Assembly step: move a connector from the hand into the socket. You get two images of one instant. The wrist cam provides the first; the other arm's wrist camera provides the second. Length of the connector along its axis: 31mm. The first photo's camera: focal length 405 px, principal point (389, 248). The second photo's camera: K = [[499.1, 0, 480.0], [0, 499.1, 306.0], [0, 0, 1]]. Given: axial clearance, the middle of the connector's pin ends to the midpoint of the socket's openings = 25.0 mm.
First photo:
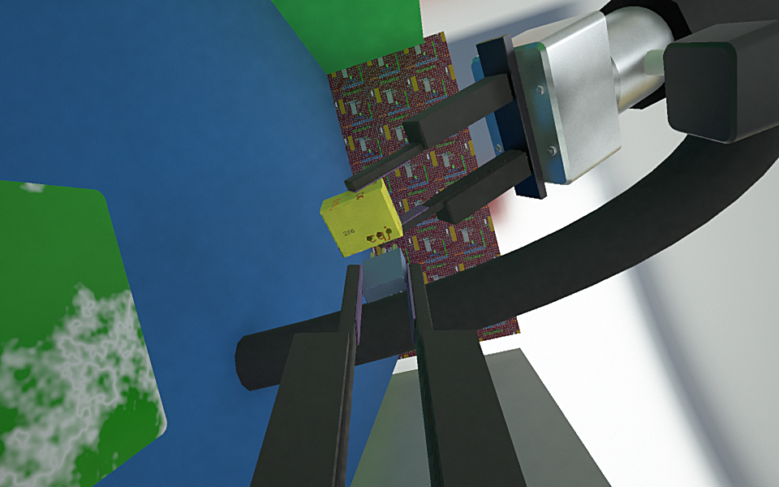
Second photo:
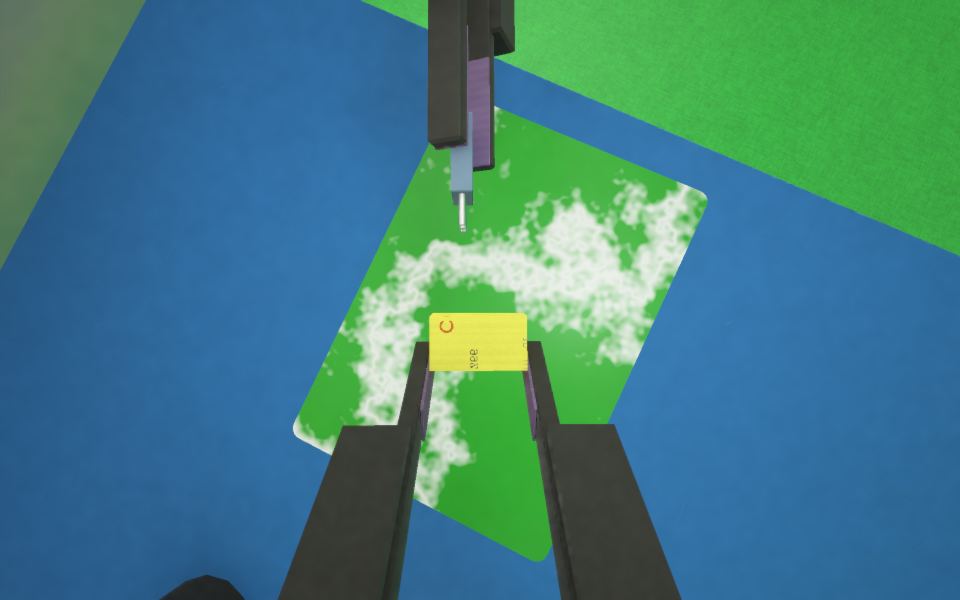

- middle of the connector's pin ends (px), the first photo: (383, 249)
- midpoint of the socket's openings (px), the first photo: (378, 235)
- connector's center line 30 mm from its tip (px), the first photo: (384, 288)
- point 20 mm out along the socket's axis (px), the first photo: (378, 254)
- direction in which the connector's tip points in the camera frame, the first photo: [-0.03, -0.46, 0.89]
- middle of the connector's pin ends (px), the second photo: (462, 228)
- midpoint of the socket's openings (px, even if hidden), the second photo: (451, 314)
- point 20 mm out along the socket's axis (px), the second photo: (450, 247)
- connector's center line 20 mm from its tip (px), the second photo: (462, 161)
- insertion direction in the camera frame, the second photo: [0.00, 1.00, -0.05]
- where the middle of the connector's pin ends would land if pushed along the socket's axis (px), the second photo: (463, 313)
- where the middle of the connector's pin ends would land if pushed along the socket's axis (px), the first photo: (383, 225)
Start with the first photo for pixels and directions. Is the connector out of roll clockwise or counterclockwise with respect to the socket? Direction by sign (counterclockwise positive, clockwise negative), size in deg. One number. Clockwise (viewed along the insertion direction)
0
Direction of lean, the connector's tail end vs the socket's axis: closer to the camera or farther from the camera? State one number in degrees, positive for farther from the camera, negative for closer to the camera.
0
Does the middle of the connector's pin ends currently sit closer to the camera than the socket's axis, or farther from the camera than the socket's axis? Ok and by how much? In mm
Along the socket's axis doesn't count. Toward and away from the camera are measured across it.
closer, 4.9 mm
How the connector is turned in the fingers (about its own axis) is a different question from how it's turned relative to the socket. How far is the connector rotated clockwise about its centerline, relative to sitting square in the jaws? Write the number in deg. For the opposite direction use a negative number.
-21
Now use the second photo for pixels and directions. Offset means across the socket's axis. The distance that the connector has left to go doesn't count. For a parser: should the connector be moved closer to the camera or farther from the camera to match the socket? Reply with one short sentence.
It should be moved farther from the camera.
